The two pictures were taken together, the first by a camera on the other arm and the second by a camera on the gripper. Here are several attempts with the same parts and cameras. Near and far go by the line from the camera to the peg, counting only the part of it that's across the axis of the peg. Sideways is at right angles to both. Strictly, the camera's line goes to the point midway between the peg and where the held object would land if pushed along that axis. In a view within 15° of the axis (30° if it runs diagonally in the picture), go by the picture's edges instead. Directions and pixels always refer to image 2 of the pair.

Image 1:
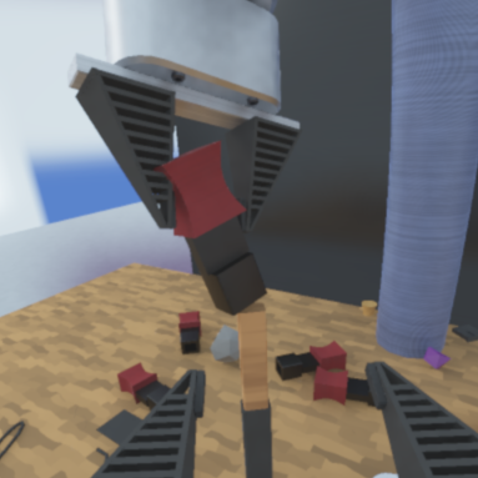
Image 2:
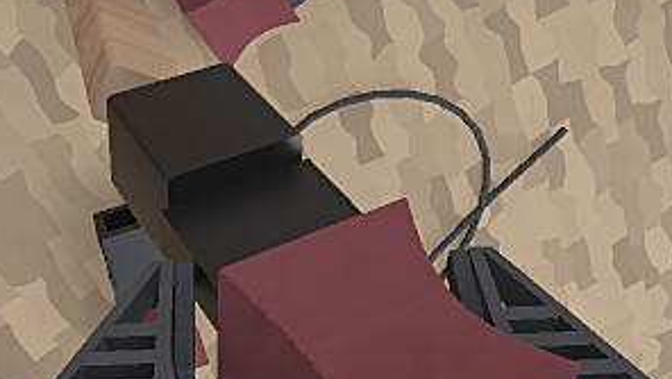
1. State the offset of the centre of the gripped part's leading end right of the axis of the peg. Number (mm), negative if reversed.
3.5
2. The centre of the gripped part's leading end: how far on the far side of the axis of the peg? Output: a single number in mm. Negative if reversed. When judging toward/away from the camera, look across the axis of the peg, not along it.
2.7
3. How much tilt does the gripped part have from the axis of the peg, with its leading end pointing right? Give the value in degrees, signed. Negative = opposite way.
-13
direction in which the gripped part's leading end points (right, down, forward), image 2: [-0.48, -0.50, 0.72]

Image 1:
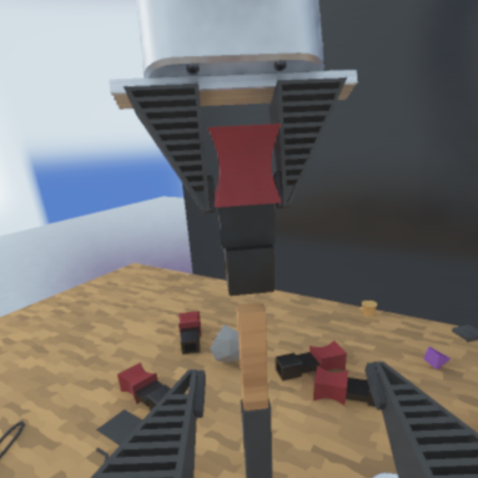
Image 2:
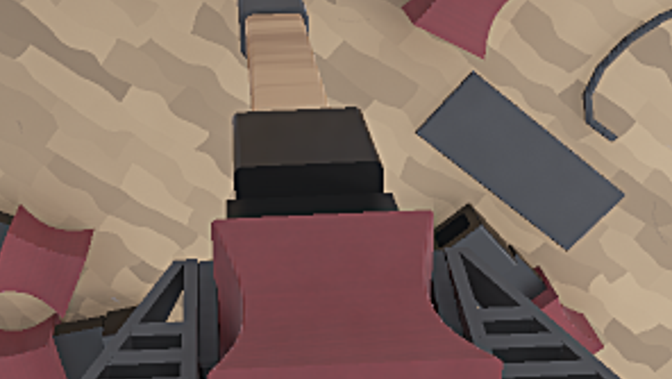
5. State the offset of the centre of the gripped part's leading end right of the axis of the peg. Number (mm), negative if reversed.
0.0
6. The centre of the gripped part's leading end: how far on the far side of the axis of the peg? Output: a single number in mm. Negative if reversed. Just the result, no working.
0.0
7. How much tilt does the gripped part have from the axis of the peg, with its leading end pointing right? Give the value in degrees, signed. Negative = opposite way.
0
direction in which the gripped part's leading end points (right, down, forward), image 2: [0.00, -0.34, 0.94]

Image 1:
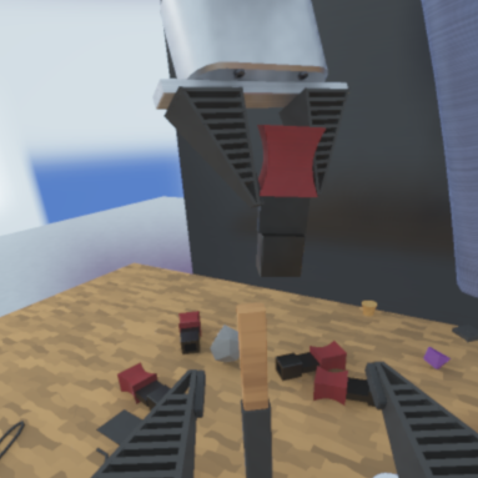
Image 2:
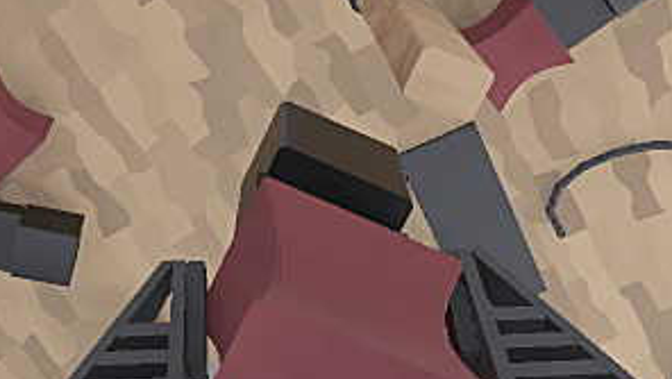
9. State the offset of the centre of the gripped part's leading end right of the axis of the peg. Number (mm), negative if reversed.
-25.4
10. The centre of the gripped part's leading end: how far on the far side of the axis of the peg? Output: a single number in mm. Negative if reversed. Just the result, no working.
0.4
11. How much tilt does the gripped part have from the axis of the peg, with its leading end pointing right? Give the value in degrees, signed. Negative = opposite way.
3
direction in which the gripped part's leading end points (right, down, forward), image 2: [0.07, -0.29, 0.95]

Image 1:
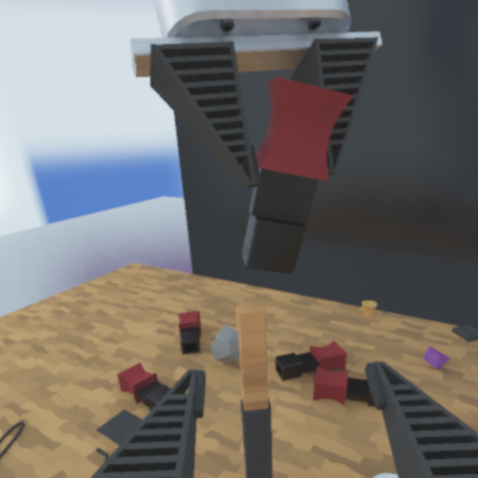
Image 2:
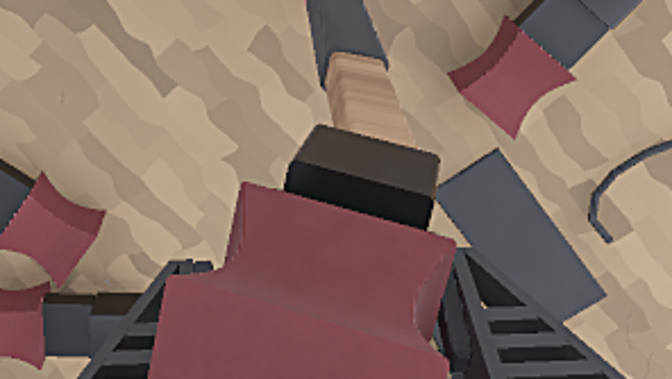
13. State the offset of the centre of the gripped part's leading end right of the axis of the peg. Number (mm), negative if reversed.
-3.7
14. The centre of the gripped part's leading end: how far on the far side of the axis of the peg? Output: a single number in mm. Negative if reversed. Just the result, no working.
-8.8
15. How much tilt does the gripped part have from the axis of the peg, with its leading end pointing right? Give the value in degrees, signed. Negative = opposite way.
10
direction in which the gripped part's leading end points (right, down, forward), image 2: [0.26, -0.21, 0.94]

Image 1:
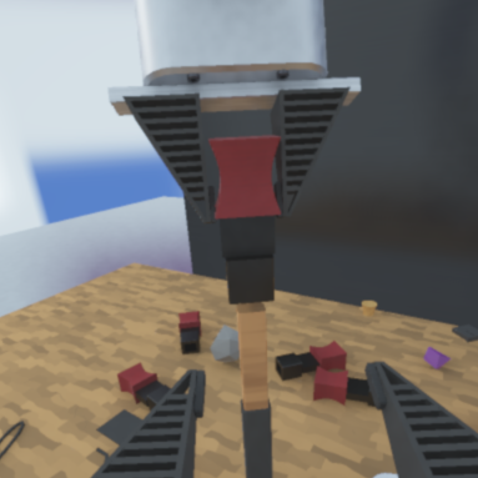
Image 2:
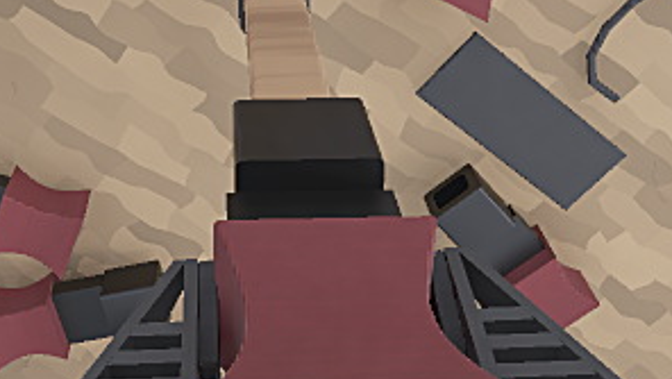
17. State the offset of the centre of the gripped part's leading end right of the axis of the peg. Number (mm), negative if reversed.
0.0
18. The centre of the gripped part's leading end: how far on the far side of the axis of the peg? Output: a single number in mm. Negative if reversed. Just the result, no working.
0.0
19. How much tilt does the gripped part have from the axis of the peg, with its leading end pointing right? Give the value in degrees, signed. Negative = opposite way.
0
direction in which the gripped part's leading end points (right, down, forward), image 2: [-0.01, -0.39, 0.92]
